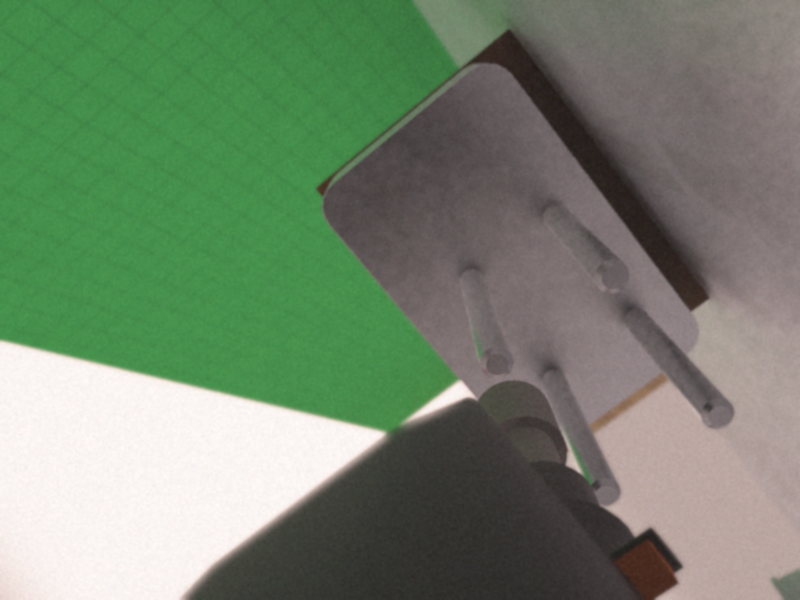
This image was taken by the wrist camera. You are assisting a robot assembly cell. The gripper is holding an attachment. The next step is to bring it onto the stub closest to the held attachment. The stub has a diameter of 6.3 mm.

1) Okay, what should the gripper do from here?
It's lined up and straight, so push it straight on.
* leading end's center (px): (512, 416)
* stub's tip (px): (497, 364)
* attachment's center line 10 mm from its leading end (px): (520, 443)
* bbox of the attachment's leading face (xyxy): [473, 379, 551, 451]
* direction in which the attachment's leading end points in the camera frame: [0.00, -0.27, 0.96]
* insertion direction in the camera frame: [0.00, -0.27, 0.96]
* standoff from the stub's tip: 23.6 mm
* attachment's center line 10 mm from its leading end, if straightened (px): (520, 443)
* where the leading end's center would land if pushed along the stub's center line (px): (496, 363)
